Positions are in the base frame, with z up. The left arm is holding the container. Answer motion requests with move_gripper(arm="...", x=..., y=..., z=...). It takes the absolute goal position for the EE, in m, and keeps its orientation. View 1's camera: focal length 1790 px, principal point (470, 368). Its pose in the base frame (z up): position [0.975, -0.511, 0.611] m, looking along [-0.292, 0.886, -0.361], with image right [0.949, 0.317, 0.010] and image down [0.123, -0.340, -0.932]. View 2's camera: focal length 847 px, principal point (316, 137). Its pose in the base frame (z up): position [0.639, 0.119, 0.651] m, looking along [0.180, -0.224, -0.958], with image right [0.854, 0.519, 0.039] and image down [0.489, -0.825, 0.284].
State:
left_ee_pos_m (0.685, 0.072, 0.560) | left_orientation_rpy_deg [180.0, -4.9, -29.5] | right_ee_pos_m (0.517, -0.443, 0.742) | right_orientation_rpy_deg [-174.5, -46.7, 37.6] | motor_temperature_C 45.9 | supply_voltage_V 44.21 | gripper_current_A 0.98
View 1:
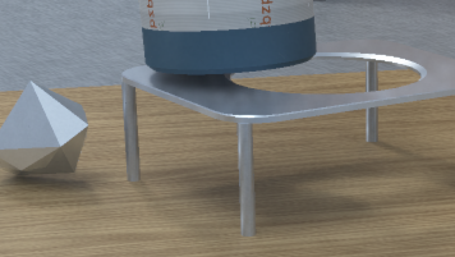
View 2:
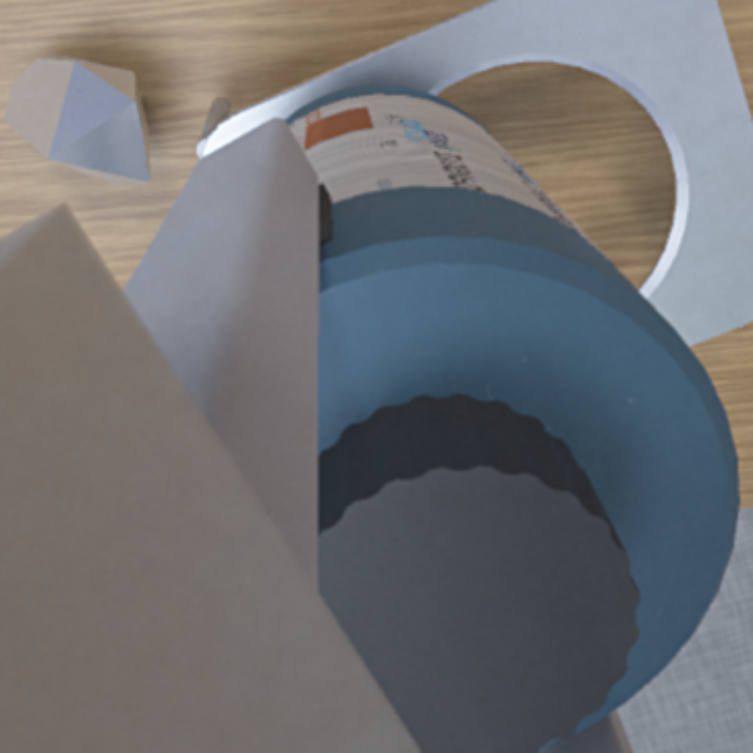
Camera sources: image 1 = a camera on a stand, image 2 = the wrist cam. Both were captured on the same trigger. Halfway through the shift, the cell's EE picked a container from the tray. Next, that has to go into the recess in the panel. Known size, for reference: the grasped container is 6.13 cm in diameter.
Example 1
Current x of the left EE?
0.685 m
